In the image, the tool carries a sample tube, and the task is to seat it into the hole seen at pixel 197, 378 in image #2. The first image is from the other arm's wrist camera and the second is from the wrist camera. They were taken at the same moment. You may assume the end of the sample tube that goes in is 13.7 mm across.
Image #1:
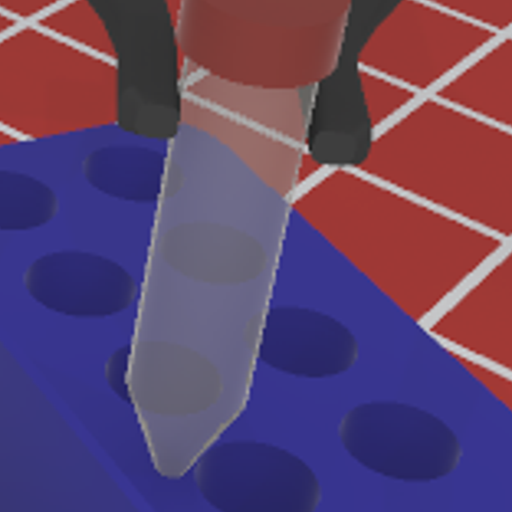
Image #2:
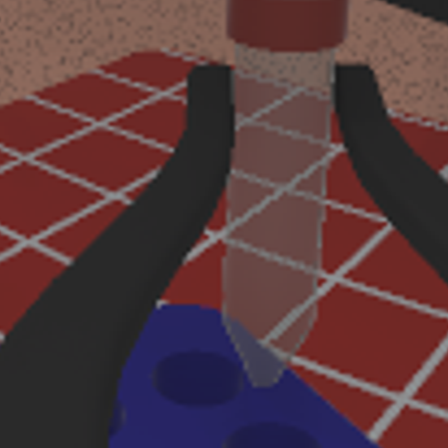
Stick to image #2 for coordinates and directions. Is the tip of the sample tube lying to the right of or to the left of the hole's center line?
right
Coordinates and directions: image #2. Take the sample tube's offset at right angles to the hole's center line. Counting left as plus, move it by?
10 mm
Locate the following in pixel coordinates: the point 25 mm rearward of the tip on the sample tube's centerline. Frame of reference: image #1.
[205, 297]
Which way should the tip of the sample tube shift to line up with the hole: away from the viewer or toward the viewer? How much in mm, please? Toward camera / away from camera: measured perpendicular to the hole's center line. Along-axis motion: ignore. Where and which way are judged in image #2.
0 mm
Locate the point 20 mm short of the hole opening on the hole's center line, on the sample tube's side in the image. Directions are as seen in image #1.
[286, 343]
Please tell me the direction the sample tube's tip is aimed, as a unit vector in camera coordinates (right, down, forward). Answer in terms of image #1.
[-0.11, 0.84, 0.53]
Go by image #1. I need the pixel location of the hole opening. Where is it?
[257, 482]
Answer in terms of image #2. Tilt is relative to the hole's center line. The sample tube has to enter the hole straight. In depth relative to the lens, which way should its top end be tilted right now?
Toward the lens
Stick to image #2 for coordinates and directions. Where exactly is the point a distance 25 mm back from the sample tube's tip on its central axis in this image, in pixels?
[273, 245]
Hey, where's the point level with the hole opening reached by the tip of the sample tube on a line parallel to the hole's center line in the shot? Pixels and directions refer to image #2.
[263, 382]
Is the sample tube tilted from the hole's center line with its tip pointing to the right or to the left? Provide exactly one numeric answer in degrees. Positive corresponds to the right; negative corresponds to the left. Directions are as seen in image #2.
+1
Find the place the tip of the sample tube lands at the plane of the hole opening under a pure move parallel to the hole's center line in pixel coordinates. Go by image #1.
[170, 468]
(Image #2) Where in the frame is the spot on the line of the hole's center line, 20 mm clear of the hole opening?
[203, 274]
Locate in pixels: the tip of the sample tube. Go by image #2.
[263, 381]
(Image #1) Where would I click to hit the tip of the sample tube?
[170, 467]
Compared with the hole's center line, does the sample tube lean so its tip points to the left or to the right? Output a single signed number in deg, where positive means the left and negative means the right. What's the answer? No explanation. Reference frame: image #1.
+1
